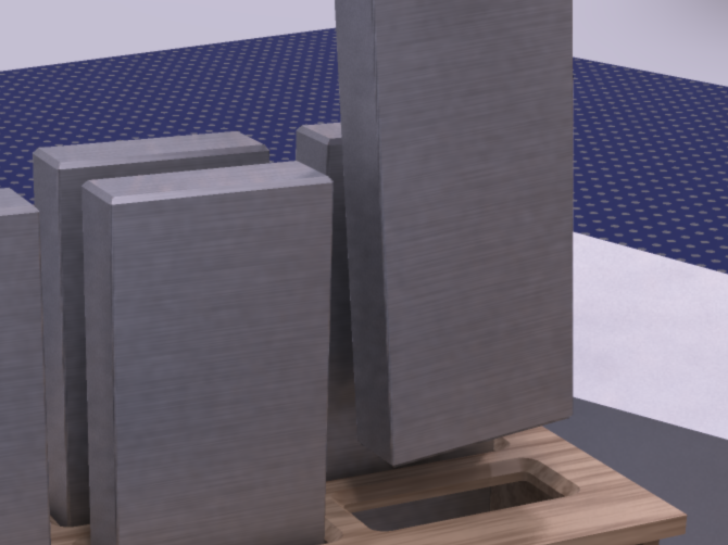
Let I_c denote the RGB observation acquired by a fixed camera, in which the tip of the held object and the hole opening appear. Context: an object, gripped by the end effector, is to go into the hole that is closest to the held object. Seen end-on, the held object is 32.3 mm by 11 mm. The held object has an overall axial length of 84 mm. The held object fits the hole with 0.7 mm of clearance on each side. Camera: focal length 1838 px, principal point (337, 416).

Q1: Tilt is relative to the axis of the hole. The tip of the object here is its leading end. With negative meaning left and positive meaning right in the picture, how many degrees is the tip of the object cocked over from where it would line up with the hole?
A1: 4°

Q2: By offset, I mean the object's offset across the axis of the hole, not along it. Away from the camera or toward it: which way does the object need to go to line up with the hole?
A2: toward

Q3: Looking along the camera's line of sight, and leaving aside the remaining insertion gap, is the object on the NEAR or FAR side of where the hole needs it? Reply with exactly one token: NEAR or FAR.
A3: FAR

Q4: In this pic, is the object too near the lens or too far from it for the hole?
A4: Too far

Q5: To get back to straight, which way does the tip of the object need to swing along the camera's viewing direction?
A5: Toward the camera

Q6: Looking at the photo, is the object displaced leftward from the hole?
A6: No

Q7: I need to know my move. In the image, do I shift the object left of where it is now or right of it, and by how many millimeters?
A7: Left of it, 1 mm
